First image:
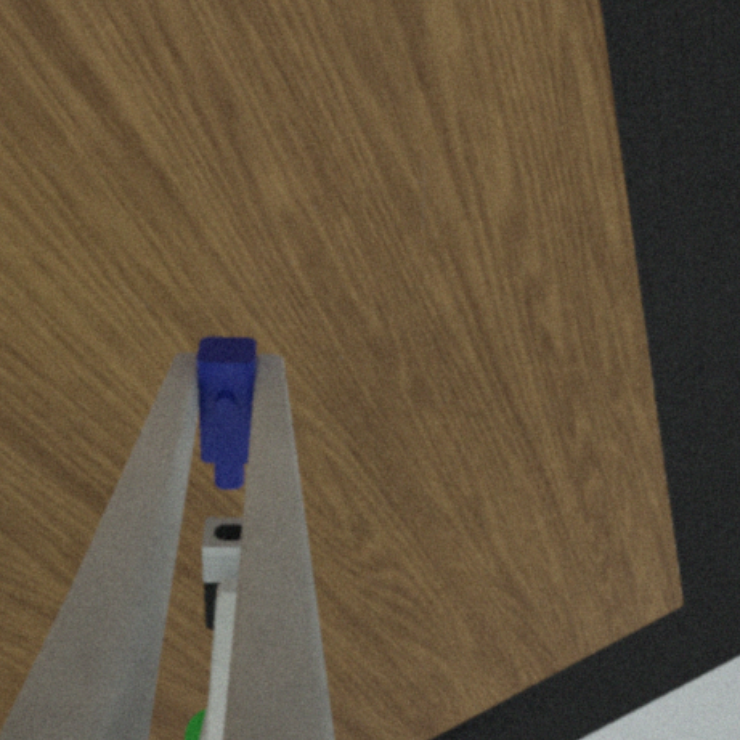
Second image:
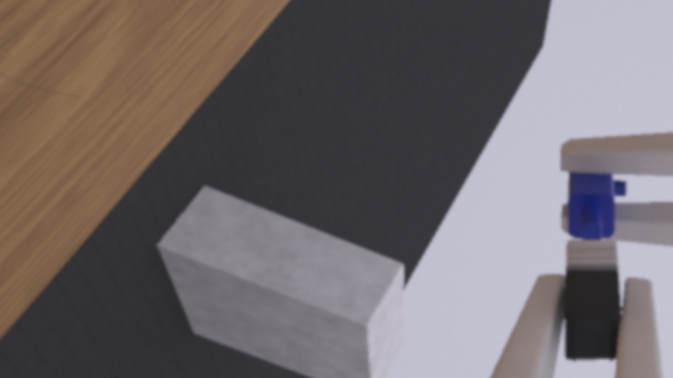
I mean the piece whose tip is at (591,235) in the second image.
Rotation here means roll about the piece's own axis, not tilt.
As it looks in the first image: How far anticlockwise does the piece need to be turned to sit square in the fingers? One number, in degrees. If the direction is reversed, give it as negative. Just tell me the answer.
0.0
